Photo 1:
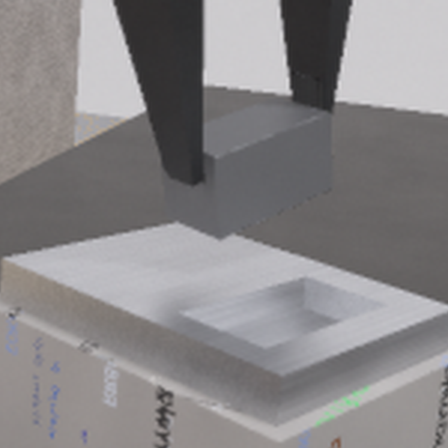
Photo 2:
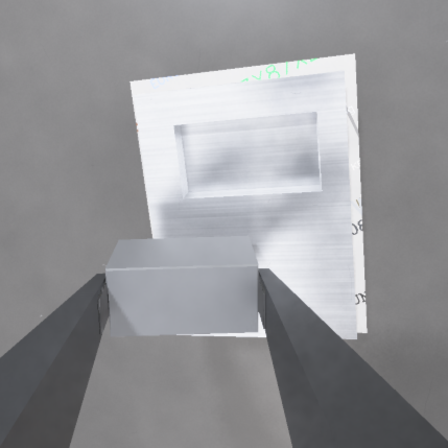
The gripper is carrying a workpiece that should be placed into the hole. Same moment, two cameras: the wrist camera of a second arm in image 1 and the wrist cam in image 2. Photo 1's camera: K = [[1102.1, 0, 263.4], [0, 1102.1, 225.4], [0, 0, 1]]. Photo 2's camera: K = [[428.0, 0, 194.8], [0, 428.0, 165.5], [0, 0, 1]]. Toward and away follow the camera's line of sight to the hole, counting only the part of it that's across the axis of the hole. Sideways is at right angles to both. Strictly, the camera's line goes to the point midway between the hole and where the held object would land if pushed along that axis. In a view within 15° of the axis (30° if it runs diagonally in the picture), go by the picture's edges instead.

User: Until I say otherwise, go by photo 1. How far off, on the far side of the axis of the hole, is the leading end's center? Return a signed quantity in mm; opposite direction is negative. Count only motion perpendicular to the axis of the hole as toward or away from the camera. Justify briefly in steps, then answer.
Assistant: Photo 1: leading end at [251, 204], hole at [287, 308]
Photo 2: leading end at [184, 267], hole at [246, 157]
Let g be the gap along the axis, d the offset away from photo 1's camera, and s the offset to the right in photo 1
s ≈ -11.8 mm
In photo 1 it looks 26.7 mm out along the axis: 0.94 g + 0.33 d + 0.01 s = 26.7
In photo 2 it looks 41.2 mm out along the axis: 0.22 g + 0.92 d - 0.34 s = 41.2
Solving: g = 15.7 mm, d = 36.7 mm
Answer: 36.7
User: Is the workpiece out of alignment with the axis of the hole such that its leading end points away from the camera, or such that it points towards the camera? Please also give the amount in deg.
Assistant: 10° away
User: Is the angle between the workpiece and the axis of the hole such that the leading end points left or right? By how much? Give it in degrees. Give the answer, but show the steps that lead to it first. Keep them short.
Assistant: Leading end at [251, 204]
20 mm back along its center line: [247, 134]
If it were straight, that would be at [258, 131]
The difference has a component of 10.3 px left
At about 3.82 px/mm, that's 10.3 / 3.82 = 2.7 mm
Its rear end leans asin(2.7 / 20) = 8° that way, so its leading end points right
Answer: 8° right
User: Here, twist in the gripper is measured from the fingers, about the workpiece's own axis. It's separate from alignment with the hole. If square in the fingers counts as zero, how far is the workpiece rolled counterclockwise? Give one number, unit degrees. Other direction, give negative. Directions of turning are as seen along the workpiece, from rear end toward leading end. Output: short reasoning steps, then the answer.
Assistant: Across its leading end, its midline runs from [194, 229] to [304, 181]
Square in the fingers, that would run from [194, 229] to [304, 181]
So it's rolled about 0°
Answer: 0
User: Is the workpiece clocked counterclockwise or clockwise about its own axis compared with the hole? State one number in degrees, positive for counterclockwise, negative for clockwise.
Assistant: -5
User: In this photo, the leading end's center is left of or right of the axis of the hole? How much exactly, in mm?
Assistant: 11.8 mm left
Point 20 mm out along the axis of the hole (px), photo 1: [296, 228]
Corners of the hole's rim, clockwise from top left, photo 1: [178, 313], [305, 276], [388, 304], [265, 348]
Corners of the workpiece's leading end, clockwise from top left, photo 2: [120, 240], [247, 236], [247, 292], [124, 296]
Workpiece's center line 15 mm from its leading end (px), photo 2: [183, 288]
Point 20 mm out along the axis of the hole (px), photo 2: [239, 171]
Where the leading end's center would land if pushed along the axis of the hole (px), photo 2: [194, 248]
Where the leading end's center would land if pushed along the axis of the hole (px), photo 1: [246, 258]
